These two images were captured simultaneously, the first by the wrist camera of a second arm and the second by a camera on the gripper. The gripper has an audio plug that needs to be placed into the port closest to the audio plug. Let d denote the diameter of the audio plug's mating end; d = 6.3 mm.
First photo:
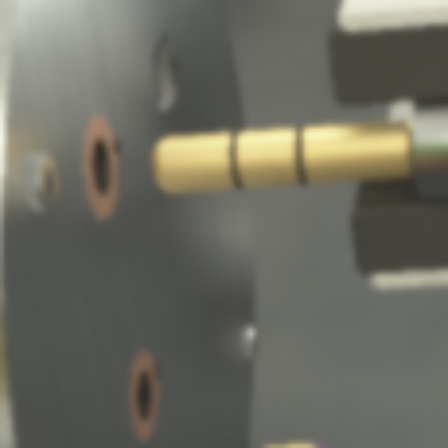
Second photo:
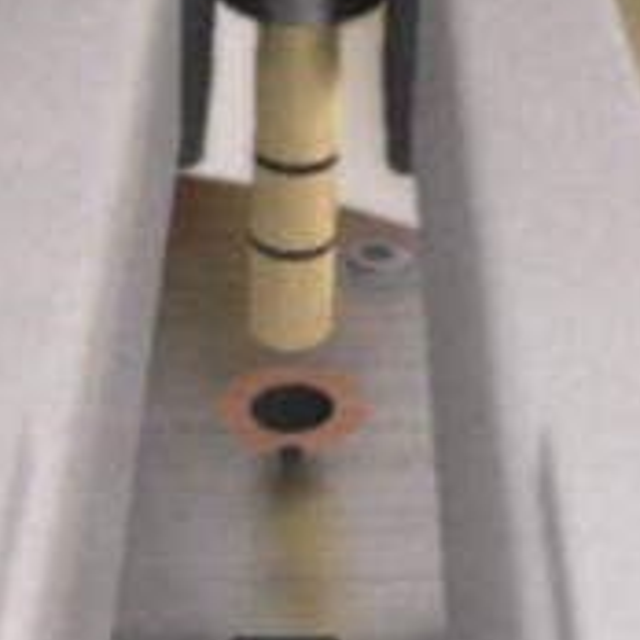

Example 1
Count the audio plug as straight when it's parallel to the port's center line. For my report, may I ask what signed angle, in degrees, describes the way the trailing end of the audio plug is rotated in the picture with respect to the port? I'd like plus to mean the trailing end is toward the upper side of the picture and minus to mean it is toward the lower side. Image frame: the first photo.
+2.9°

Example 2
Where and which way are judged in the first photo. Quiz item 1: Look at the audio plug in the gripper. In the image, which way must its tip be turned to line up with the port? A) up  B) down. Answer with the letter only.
A
